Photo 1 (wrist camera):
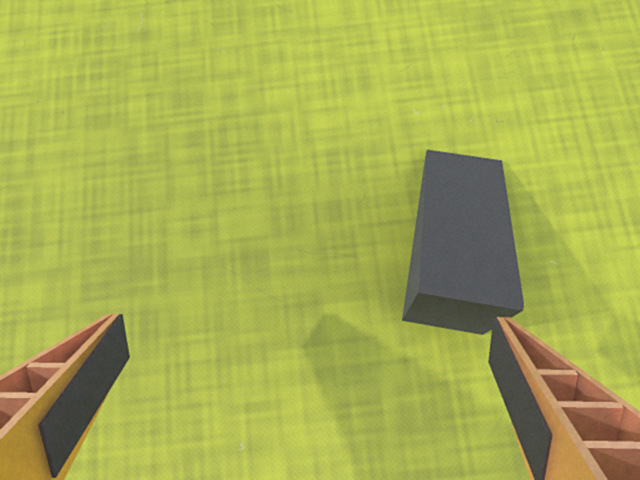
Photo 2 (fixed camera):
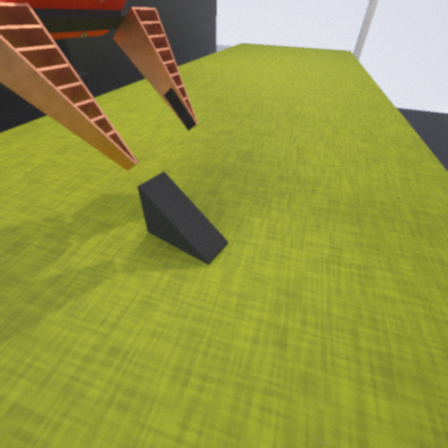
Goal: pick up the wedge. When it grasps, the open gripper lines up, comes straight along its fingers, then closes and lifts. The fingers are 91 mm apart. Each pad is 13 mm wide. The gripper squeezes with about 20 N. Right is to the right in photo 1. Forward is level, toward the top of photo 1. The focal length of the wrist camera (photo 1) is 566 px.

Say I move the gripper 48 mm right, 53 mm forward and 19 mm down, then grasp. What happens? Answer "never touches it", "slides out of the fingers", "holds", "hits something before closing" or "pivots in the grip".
never touches it

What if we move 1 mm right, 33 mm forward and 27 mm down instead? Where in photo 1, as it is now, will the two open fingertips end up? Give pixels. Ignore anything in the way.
[171, 243] and [462, 244]
